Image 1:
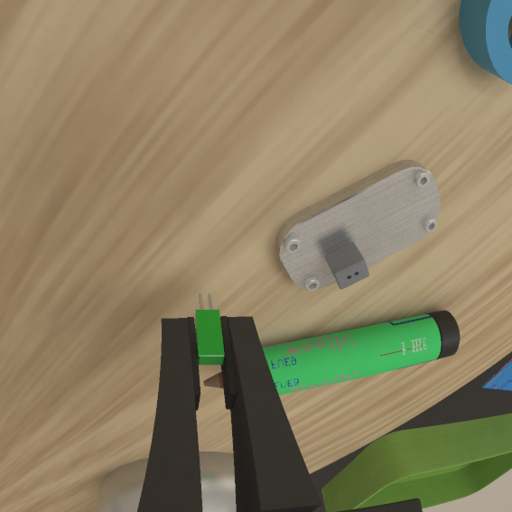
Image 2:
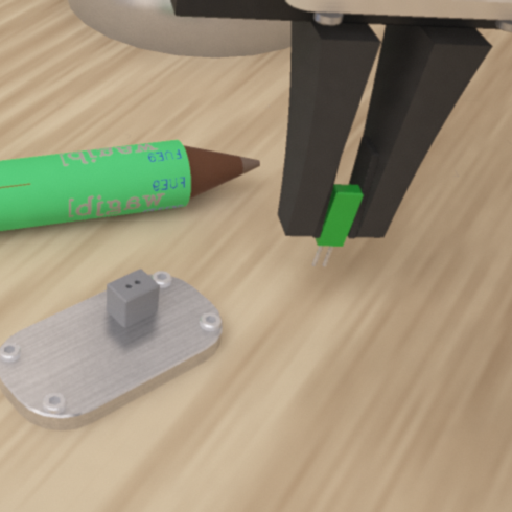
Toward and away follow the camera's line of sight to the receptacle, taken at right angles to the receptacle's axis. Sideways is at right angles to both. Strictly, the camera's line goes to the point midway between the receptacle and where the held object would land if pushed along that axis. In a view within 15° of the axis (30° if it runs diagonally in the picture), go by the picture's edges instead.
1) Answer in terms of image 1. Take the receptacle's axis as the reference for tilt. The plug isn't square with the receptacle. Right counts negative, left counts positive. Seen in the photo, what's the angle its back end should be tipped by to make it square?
-3°

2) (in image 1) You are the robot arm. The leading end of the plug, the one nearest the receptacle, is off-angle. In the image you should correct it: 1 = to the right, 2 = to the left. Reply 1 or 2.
2

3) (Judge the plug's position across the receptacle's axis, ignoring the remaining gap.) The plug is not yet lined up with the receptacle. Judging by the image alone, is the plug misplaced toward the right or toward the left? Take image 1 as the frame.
Toward the left

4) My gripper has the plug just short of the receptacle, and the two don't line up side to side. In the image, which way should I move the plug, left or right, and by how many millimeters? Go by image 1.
Right, 41.0 mm

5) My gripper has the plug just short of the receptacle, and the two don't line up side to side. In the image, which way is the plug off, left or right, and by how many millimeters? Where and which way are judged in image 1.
Left, 41.0 mm

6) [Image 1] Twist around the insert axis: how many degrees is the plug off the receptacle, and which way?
32°, clockwise

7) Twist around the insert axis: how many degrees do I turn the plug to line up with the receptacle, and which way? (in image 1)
32°, counterclockwise

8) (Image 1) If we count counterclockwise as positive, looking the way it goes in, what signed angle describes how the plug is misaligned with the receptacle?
-32°

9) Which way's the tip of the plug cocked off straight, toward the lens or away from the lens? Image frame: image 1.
Away

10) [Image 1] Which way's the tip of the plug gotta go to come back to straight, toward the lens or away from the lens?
Toward
